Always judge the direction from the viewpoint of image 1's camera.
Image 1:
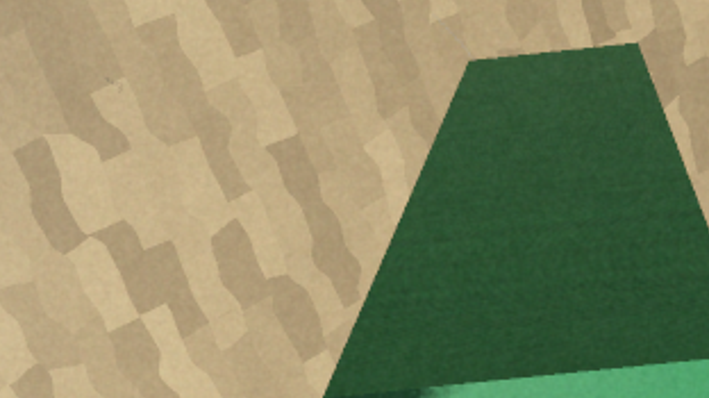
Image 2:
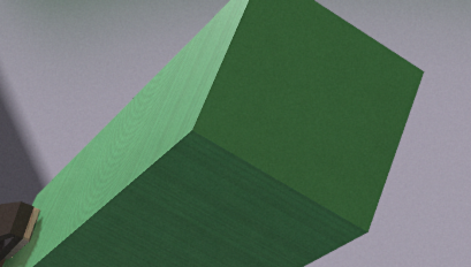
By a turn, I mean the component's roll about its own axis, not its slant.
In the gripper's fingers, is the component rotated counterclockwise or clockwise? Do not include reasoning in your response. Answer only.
counterclockwise
